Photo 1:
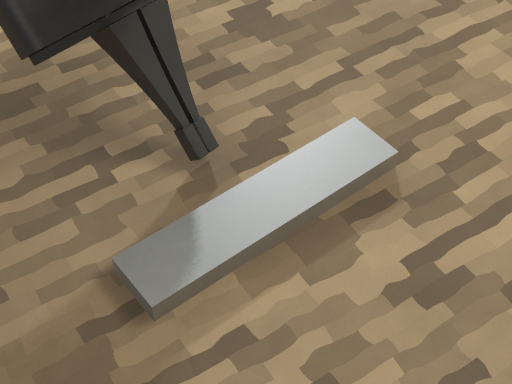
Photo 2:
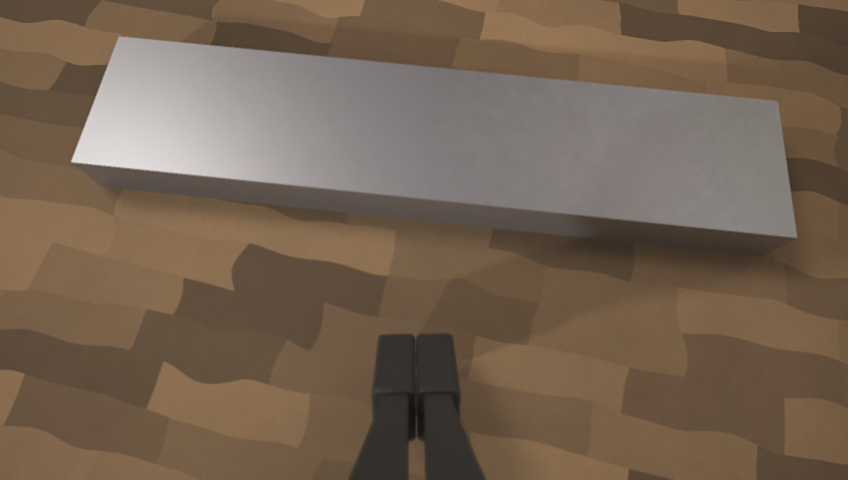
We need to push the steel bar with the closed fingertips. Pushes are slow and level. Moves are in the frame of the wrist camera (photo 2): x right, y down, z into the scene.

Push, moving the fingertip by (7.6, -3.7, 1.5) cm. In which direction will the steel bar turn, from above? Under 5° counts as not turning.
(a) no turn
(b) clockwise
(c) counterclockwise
c

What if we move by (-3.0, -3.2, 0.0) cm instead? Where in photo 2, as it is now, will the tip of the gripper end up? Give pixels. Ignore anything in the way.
(288, 220)

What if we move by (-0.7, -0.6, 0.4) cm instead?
(384, 327)
